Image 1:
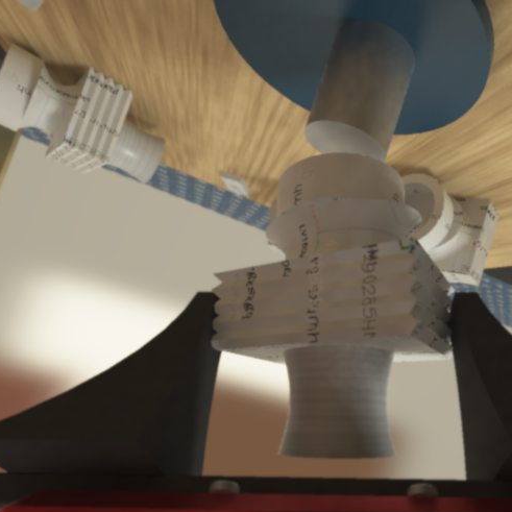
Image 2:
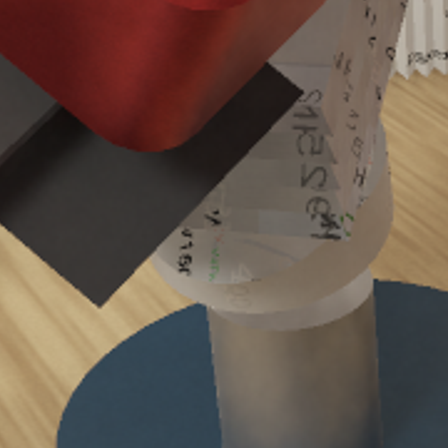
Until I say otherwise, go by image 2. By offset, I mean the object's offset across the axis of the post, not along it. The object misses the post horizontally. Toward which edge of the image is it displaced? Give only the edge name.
left
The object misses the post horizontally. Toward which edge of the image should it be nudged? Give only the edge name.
right
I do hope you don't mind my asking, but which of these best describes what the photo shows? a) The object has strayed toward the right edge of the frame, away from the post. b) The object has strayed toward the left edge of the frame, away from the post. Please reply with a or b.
b
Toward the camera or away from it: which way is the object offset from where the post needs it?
Toward
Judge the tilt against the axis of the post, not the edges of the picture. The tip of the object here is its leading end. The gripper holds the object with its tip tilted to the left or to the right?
The tip is tilted to the right.
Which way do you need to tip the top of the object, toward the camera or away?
away
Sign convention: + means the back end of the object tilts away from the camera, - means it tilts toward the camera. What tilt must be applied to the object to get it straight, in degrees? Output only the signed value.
+19
